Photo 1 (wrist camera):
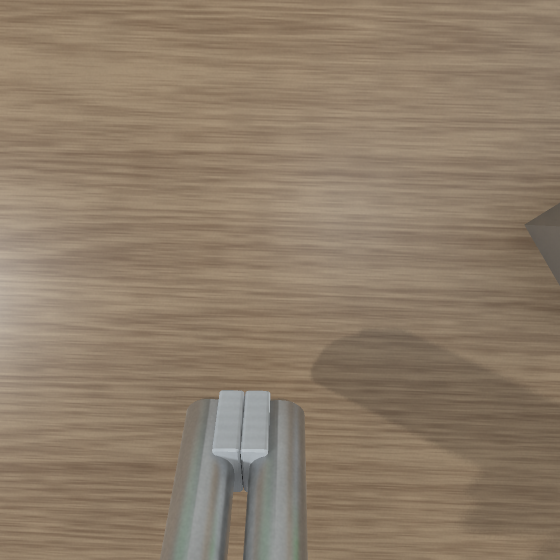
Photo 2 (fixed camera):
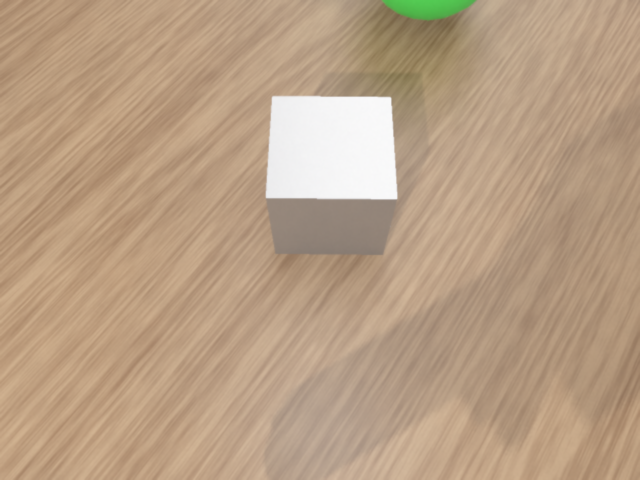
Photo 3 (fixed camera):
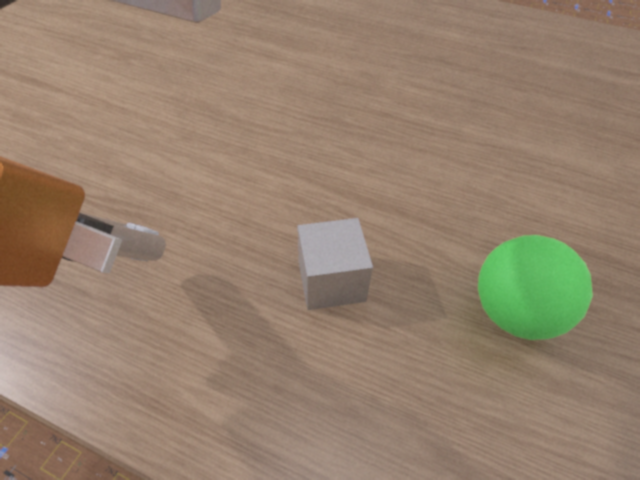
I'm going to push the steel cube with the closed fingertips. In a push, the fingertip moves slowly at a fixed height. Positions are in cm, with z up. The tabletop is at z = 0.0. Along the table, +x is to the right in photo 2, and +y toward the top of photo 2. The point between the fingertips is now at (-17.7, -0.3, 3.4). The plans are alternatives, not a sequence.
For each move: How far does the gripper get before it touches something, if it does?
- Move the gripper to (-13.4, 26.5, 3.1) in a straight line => About 8.7 cm
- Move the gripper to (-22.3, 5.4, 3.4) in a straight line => All the way
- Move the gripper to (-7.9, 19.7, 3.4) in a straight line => About 9.6 cm
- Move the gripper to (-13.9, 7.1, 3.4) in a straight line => All the way
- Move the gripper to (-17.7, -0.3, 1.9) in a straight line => All the way
